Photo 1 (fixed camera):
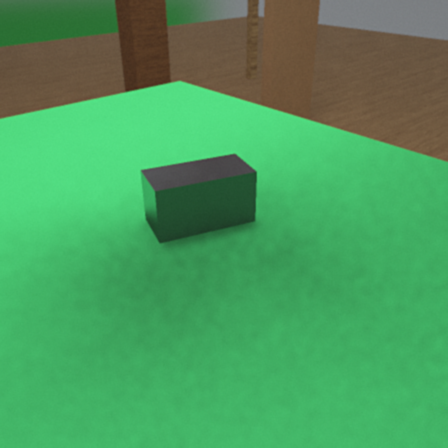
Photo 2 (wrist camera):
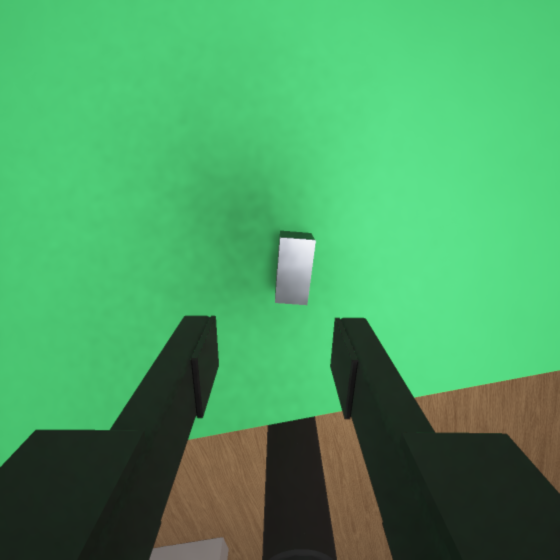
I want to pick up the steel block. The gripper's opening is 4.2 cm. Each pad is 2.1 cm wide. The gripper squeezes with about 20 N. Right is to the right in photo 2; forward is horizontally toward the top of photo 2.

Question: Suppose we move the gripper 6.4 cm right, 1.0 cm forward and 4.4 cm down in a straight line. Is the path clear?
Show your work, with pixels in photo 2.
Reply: Path of the gripper's tip: [275, 341] to [404, 275]
Height above the table: 12.3 cm to 7.9 cm
Nothing is in the way.
Answer: Yes
